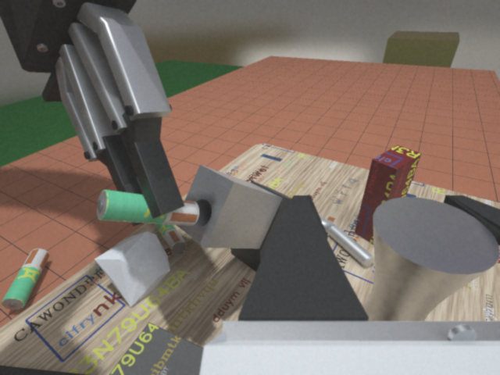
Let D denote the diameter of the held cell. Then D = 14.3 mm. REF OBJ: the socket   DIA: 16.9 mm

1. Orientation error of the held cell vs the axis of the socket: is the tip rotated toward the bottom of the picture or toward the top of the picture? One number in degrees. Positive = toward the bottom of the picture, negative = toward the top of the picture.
-3

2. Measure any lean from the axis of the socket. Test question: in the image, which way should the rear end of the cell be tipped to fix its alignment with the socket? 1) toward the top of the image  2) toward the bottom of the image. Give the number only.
1

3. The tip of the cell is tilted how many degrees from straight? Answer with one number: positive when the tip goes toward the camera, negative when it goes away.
+11°

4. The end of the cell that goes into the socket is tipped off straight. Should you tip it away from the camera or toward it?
away

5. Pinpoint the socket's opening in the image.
x=201, y=212

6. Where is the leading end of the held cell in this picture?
x=192, y=213

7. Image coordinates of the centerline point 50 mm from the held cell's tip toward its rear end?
x=101, y=204

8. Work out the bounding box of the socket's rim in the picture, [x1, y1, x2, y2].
[191, 199, 211, 226]

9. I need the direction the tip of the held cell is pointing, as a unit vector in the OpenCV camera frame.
[0.71, 0.13, 0.69]

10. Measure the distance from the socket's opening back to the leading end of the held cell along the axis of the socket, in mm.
7 mm

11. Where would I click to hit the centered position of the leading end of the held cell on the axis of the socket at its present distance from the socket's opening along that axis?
x=193, y=211

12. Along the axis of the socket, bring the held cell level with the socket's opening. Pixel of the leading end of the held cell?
x=200, y=214
